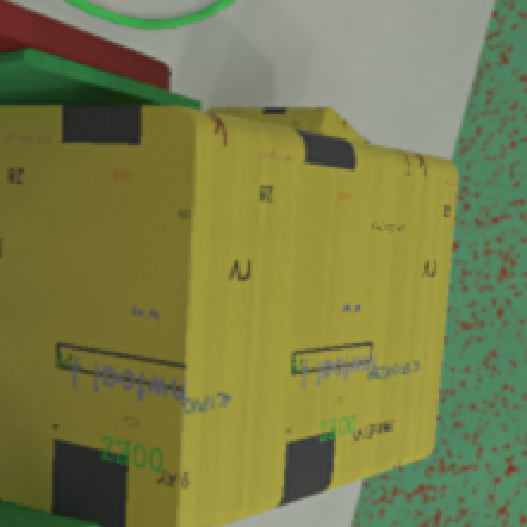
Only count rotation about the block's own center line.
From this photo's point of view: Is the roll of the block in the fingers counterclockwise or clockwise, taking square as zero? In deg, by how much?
clockwise, 4.7°

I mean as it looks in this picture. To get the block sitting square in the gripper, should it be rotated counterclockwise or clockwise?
counterclockwise

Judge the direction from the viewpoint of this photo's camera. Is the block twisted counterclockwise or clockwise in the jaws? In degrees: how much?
clockwise, 4.7°
